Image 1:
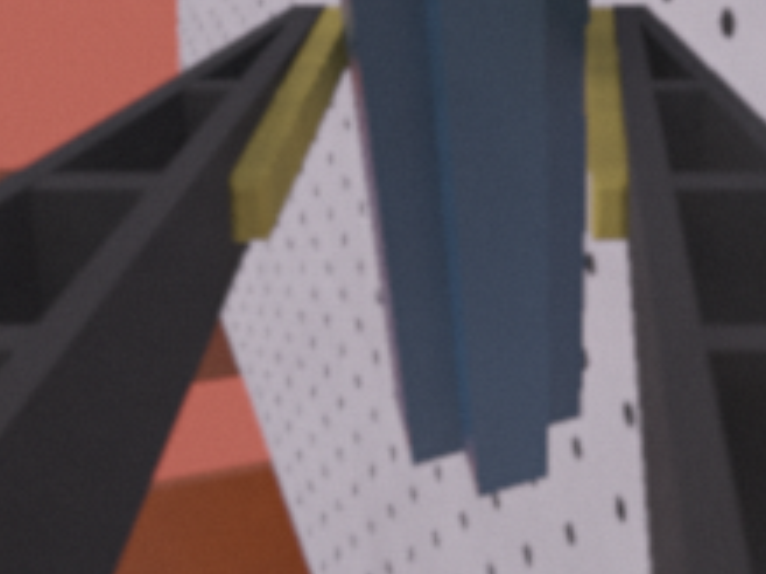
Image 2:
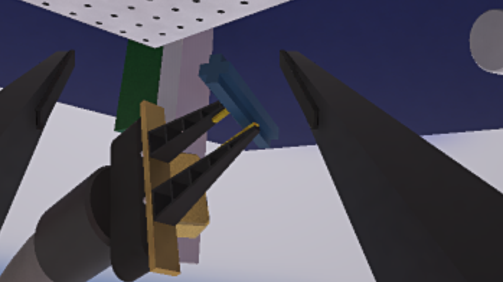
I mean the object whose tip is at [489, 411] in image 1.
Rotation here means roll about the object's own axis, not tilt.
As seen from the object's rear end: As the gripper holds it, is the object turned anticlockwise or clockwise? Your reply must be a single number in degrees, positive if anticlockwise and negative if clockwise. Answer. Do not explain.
18

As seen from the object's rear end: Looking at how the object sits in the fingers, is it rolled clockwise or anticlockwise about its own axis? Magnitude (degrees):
anticlockwise, 18°

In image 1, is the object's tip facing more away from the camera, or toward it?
away

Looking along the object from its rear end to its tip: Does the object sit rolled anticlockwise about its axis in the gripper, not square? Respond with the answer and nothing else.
yes
